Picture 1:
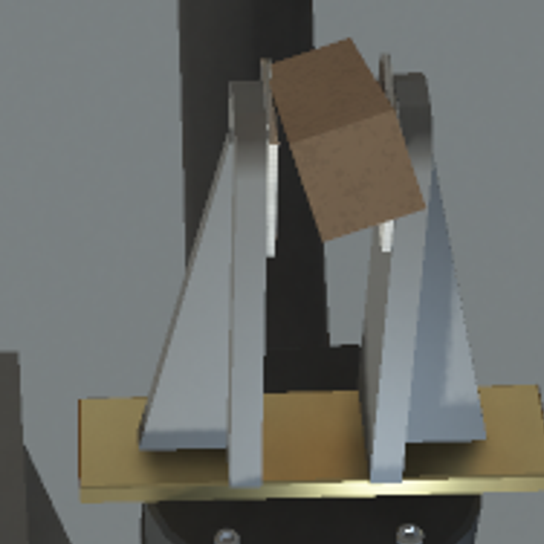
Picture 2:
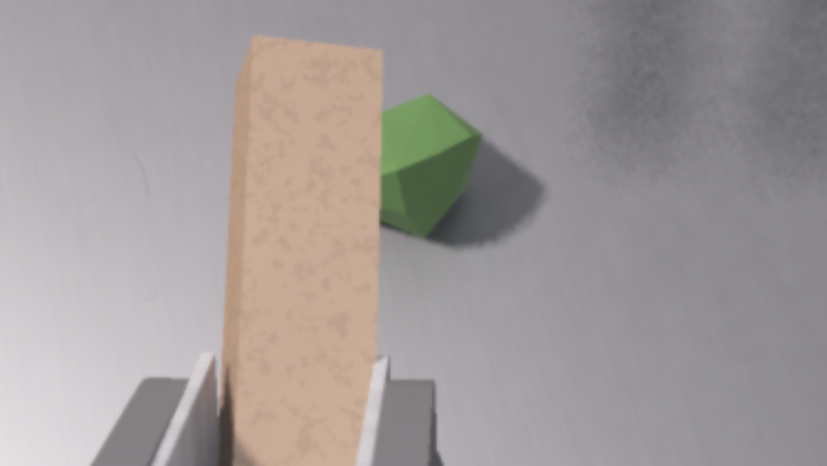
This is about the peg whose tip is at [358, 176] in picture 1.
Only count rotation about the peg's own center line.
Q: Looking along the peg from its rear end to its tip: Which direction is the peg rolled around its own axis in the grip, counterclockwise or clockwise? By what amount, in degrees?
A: Clockwise, 17°

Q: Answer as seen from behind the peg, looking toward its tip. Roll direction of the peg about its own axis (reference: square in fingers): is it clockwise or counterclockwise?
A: Clockwise
